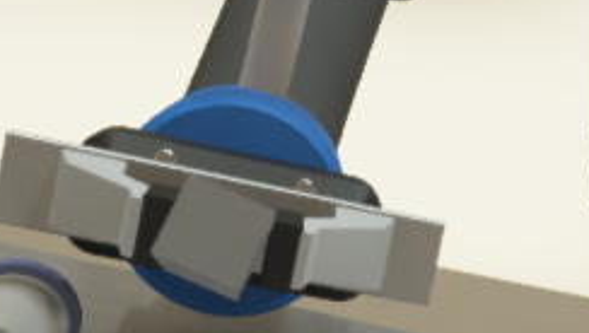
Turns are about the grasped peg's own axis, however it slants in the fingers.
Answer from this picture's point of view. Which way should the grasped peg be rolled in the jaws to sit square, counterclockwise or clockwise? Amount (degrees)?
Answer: counterclockwise, 14°
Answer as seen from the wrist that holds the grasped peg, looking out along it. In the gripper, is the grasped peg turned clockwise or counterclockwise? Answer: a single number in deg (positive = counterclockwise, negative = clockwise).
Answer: 14
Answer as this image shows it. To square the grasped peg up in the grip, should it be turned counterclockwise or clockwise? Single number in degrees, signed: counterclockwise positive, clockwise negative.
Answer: 14
